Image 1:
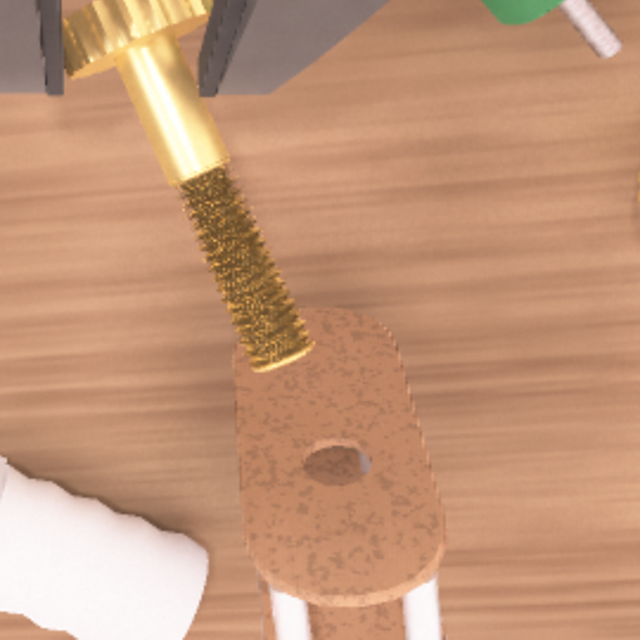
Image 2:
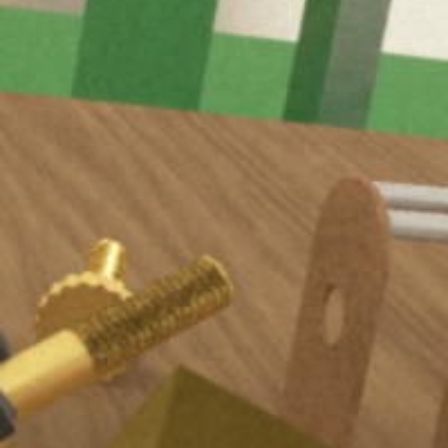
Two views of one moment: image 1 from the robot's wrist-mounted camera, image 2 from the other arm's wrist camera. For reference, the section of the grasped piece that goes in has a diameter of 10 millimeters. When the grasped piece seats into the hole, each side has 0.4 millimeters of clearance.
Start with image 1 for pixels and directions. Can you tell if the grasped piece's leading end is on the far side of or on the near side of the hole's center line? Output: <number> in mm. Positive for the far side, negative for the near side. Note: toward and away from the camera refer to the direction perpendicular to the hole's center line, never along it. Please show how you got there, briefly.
Image 1: leading end at (283,358), hole at (336,461)
Image 2: leading end at (216,280), hole at (330,314)
Let g be the gap along the axis, d the offset away from image 1's camera, and s the offset to the right in image 1
s ≈ -5.9 mm
In image 1 it looks 14.2 mm out along the axis: 0.75 g + 0.66 d + 0.01 s = 14.2
In image 2 it looks -4.6 mm across the axis (down is positive): 0.93 d - 0.37 s = -4.6
Solving: g = 25.4 mm, d = -7.3 mm
Answer: -7.3
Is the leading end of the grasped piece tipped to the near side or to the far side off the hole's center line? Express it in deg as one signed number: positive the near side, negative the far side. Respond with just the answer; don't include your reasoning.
25
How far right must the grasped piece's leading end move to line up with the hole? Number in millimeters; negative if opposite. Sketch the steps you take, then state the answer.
Leading end at (283,358), hole at (336,461)
Gap along the axis ≈ 25.4 mm
Pushed straight in, it lands at (301,497)
Its miss has a component of 38.9 px left
Scale that way ≈ 6.61 px/mm
Offset = 38.9 / 6.61 = 5.9 mm
Answer: 5.9
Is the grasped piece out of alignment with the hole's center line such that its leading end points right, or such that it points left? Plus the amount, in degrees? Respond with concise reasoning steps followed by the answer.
Leading end at (283,358)
50 mm back along its center line: (141,40)
If it were straight, that would be at (241,33)
The difference has a component of 109.9 px left
At about 7.32 px/mm, that's 109.9 / 7.32 = 15.0 mm
Its tail end leans asin(15.0 / 50) = 17° that way, so its leading end points right
Answer: 17° right
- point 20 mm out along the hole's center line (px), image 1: (324,355)
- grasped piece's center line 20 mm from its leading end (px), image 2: (122,331)
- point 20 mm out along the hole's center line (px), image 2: (227,307)
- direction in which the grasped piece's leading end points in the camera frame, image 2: [0.83, -0.40, 0.37]
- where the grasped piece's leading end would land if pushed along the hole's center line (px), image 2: (351,290)
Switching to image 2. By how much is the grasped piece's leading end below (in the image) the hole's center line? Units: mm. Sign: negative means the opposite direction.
-4.7
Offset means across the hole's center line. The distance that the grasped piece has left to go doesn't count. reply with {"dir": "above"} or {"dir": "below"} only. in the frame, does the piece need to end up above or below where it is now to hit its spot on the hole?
{"dir": "below"}
